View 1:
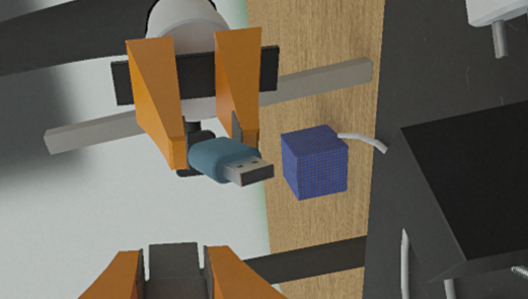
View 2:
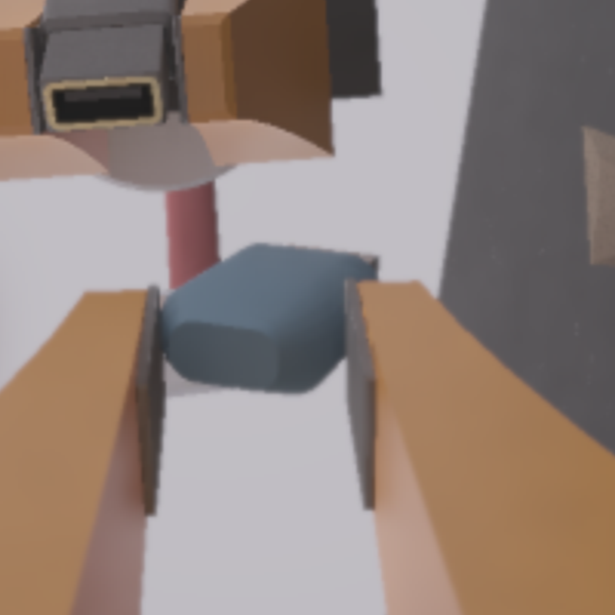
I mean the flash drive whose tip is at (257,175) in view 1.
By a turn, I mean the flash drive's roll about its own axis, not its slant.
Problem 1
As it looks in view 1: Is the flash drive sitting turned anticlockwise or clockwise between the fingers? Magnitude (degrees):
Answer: anticlockwise, 4.5°
